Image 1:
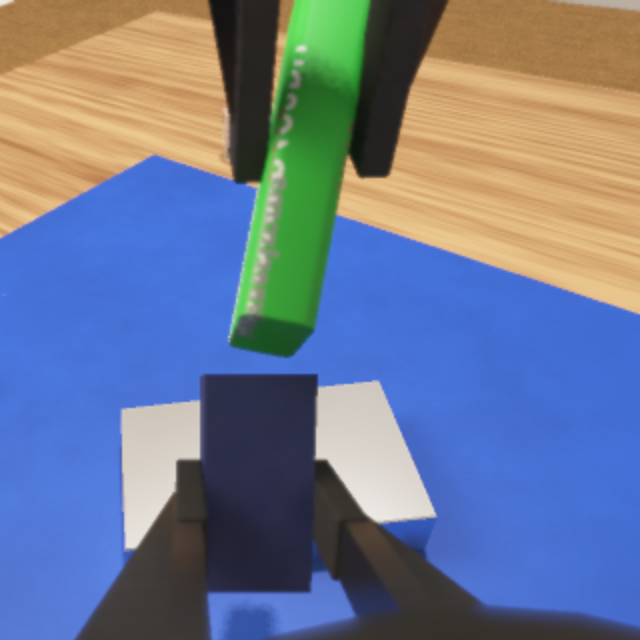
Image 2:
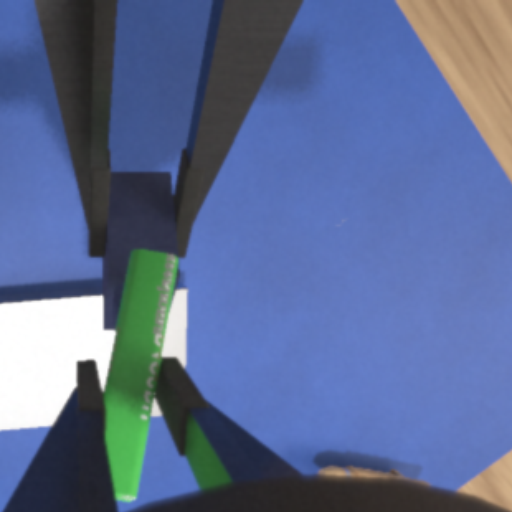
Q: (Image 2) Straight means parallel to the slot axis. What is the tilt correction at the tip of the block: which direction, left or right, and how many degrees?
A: Left, 12.5°

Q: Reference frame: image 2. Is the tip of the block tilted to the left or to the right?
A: The tip is tilted to the right.

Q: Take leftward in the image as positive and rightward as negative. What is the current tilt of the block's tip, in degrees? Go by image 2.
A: -12.5°

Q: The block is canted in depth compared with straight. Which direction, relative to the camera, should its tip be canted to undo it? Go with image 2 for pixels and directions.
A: Away from the camera

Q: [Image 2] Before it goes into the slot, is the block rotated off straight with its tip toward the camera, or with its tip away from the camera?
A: It's rotated with its tip toward the camera.

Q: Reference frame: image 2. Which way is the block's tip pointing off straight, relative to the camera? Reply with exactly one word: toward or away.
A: toward

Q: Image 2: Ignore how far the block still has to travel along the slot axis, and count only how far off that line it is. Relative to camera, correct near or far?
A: Far

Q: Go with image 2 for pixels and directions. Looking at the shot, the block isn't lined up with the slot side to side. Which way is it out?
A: Right

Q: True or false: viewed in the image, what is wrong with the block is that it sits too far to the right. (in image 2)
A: True
